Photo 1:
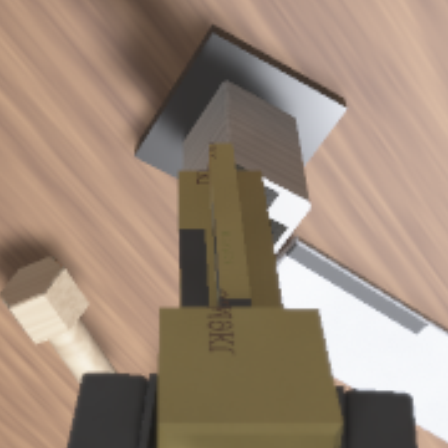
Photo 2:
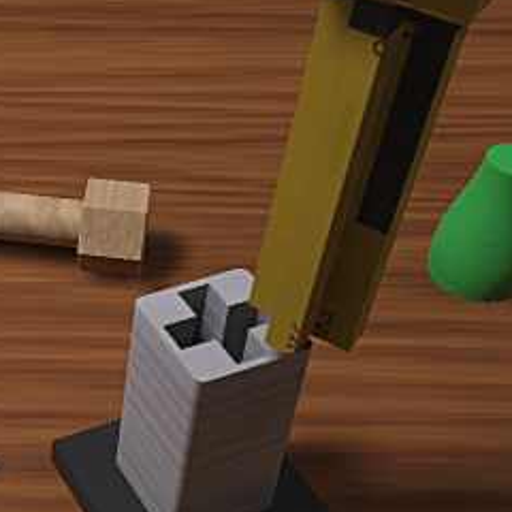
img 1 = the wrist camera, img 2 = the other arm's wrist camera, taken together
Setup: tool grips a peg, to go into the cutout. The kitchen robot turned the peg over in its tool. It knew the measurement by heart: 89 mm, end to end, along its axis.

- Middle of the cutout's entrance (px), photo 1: (245, 218)
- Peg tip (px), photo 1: (219, 178)
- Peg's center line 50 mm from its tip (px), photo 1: (232, 323)
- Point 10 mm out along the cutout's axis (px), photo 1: (246, 245)
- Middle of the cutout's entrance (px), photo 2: (222, 322)
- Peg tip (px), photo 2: (303, 323)
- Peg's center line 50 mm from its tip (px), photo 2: (386, 39)
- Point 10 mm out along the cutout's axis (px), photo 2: (231, 273)
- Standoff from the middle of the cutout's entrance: 1.5 mm
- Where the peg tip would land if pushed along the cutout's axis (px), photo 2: (301, 330)
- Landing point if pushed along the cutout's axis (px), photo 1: (219, 174)
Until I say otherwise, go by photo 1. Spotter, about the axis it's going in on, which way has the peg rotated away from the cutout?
Counterclockwise
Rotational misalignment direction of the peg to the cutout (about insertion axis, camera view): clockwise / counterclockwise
counterclockwise
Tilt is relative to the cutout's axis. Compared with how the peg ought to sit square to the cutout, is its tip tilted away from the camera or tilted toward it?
Away from the camera
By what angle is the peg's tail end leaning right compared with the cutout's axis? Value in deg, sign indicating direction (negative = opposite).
2
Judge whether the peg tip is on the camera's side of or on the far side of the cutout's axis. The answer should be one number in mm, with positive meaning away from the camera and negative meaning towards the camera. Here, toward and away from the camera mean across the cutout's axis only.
-10.9
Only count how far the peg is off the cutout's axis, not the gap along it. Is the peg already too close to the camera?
Yes
